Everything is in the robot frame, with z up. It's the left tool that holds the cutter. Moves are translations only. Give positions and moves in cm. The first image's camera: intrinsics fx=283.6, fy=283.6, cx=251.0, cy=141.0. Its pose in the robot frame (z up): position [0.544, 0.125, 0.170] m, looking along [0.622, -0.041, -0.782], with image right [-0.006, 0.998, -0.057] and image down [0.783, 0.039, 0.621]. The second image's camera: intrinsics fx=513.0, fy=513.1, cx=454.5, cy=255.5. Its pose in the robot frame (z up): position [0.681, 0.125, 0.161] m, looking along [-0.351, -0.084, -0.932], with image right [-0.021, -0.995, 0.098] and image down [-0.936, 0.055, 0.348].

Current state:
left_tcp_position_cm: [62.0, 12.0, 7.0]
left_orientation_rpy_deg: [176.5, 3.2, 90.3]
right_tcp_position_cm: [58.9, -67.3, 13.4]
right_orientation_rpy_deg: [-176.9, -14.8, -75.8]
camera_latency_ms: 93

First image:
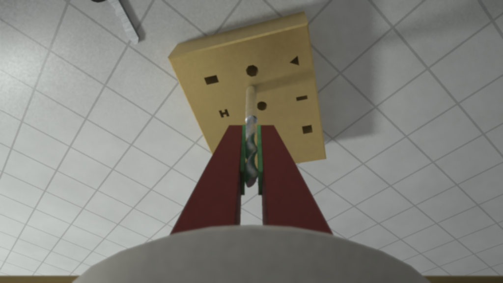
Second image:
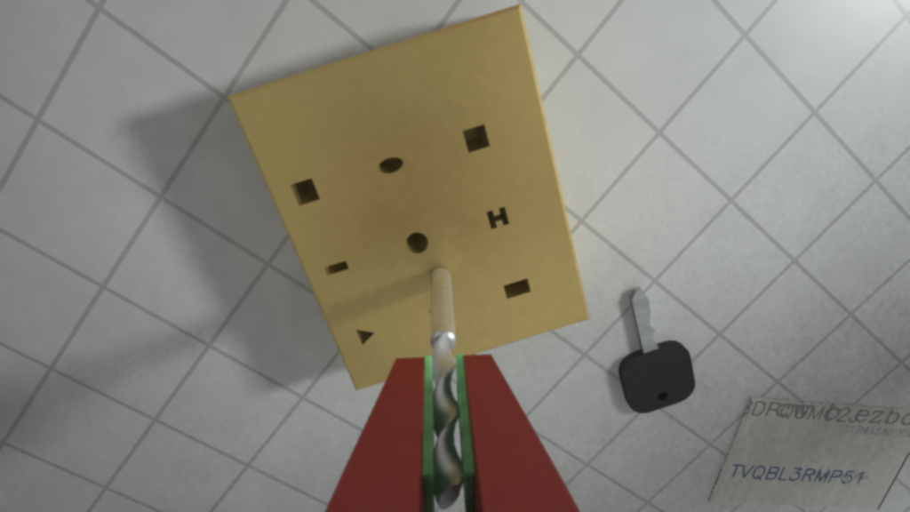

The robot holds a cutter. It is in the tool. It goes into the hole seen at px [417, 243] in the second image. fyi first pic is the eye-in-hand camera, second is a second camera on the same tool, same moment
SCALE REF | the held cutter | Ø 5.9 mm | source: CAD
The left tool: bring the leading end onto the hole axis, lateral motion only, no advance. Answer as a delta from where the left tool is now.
[1.1, 0.6, 0.0]
